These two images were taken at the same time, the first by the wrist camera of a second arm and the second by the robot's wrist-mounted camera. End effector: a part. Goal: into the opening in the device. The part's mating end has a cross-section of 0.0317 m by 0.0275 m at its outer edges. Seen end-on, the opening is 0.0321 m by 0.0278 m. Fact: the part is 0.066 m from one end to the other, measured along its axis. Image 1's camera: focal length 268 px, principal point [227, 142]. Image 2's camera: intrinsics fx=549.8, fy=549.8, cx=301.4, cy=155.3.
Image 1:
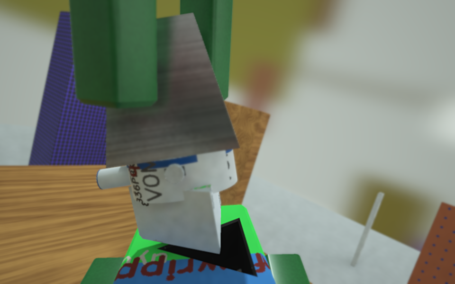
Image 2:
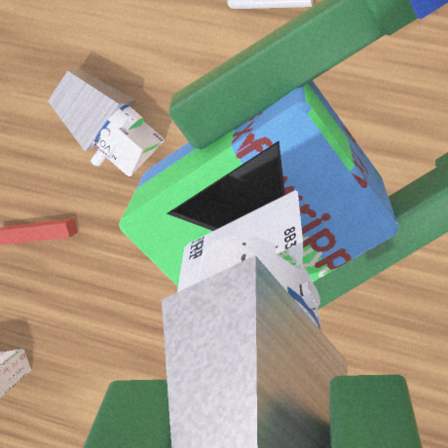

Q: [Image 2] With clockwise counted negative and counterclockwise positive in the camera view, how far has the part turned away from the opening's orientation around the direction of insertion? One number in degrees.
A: -5°
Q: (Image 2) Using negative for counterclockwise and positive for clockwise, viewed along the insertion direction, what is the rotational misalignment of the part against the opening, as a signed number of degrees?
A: +5°
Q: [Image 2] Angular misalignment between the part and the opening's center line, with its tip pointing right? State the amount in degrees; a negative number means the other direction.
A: -3
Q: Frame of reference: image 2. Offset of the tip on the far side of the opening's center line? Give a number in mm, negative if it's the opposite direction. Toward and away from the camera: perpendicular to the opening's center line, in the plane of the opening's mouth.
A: 6
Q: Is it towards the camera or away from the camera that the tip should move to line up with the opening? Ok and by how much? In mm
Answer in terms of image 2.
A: Towards, 6 mm
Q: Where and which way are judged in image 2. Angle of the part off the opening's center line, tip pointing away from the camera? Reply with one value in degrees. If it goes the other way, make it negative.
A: -7
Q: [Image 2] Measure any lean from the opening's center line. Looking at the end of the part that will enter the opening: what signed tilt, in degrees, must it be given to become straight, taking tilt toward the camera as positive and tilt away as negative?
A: -7°
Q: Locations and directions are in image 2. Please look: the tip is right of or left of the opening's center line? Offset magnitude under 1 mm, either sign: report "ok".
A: Right
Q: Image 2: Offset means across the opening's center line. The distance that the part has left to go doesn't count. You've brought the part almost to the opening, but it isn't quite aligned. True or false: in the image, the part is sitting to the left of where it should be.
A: False
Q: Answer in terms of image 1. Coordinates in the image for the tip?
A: [194, 231]
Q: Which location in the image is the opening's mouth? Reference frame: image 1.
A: [217, 244]
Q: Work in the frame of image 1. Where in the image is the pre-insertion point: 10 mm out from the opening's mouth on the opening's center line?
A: [216, 216]
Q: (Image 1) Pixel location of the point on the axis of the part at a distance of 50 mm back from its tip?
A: [165, 79]
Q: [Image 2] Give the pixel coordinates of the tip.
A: [260, 240]
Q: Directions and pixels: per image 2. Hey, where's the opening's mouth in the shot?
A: [245, 206]
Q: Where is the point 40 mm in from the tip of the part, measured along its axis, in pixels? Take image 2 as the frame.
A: [261, 385]
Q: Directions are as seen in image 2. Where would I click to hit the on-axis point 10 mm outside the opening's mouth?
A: [243, 229]
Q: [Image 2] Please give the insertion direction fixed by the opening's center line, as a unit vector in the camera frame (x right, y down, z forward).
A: [-0.03, -0.44, 0.90]
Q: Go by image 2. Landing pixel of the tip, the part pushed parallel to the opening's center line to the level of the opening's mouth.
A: [260, 229]
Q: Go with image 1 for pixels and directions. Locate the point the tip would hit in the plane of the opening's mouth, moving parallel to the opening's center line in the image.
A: [194, 244]
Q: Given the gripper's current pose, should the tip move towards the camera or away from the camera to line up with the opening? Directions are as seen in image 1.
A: Towards
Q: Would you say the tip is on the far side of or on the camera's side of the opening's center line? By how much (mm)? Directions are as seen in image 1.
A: Far side, 1 mm
